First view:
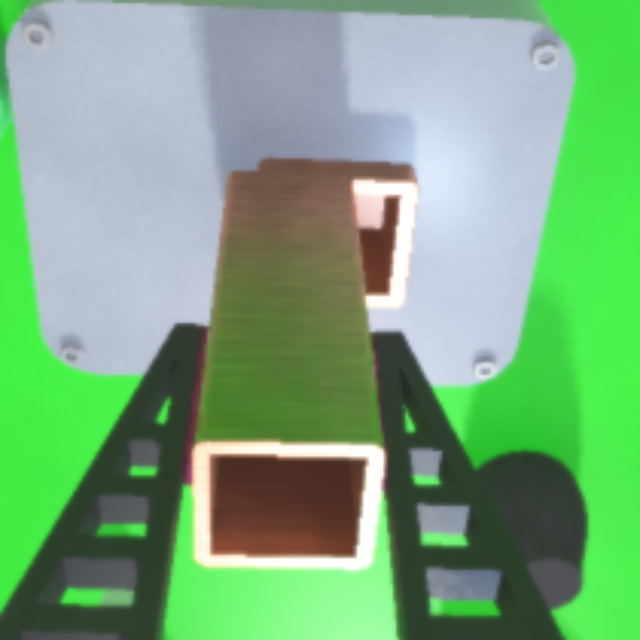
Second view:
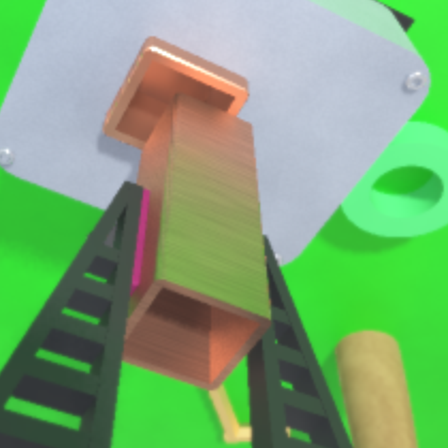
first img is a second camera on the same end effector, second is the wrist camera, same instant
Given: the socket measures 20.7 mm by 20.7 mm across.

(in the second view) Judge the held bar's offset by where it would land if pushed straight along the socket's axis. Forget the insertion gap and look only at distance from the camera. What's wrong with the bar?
Too far from the camera.

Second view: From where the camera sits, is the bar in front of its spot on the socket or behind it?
behind

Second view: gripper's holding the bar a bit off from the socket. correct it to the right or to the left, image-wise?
to the left

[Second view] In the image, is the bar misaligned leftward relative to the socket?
No
